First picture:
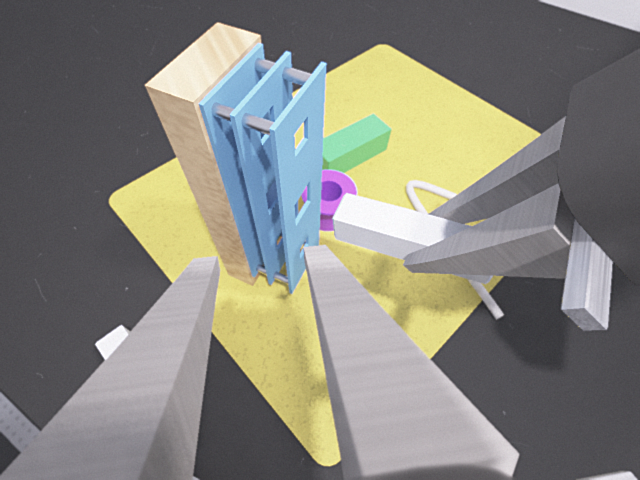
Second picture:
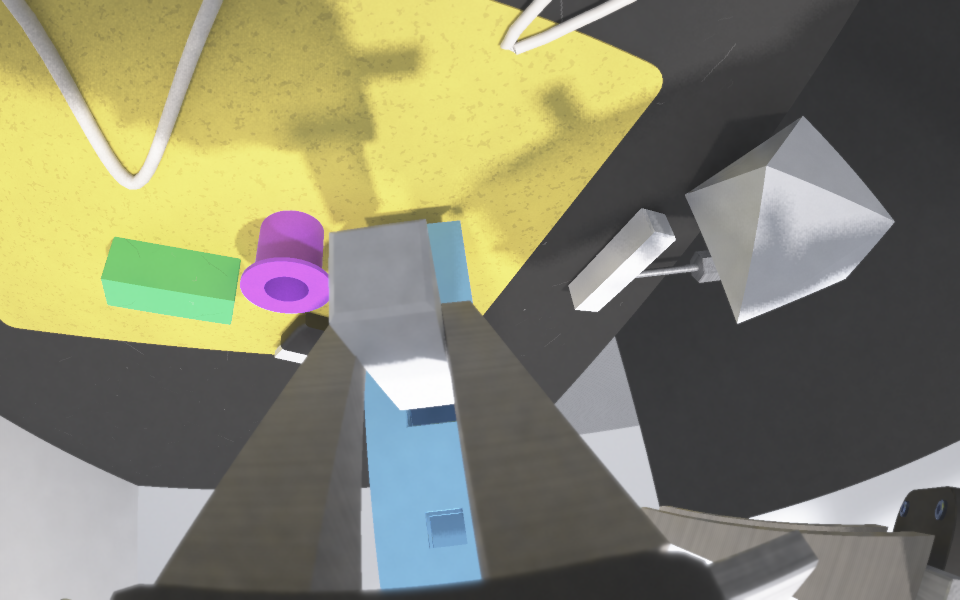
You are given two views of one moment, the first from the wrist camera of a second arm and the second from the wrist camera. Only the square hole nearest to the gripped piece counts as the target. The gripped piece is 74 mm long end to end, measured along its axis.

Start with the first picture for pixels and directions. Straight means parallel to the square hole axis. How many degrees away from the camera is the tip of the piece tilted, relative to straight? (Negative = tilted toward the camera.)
5°
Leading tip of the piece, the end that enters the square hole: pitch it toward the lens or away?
Toward the lens
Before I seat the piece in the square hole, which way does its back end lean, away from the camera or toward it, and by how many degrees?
Toward the camera, by 5 degrees.
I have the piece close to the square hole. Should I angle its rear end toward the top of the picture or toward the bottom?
Bottom
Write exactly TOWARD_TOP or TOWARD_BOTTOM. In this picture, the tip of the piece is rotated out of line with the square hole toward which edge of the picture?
TOWARD_BOTTOM
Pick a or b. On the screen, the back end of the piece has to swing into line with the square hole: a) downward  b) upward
a
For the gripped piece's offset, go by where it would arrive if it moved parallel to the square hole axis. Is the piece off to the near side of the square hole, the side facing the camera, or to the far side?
near
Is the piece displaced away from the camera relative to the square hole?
No
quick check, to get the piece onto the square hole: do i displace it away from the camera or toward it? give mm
away from the camera, 0.7 mm
